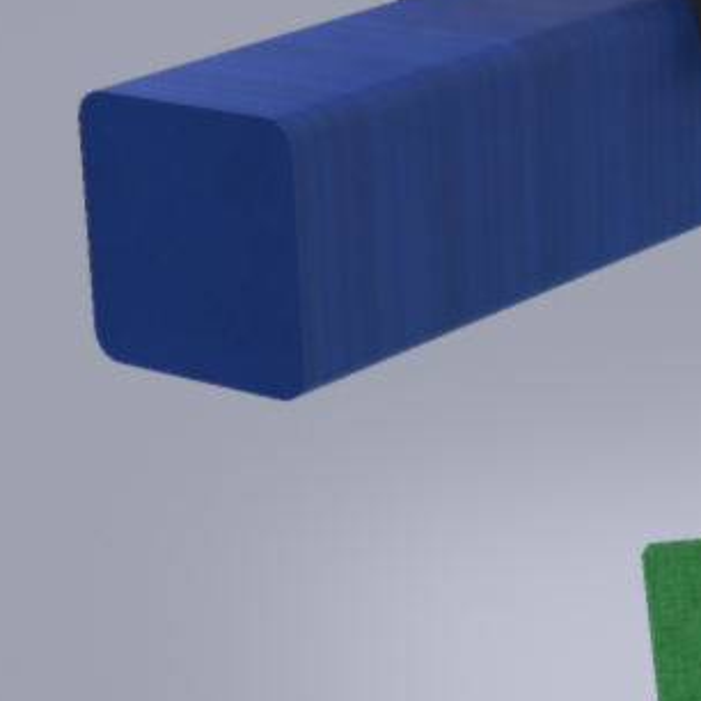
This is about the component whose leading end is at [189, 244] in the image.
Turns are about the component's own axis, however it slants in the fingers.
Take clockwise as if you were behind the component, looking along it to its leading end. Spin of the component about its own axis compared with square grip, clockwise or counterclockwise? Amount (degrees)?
22° counterclockwise
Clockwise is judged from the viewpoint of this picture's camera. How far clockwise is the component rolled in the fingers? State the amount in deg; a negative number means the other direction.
22
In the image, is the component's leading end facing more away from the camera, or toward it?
toward
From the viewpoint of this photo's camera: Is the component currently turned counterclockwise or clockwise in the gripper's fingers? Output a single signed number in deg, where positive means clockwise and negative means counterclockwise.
22
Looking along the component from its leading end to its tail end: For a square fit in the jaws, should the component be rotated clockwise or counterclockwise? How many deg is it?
22° counterclockwise
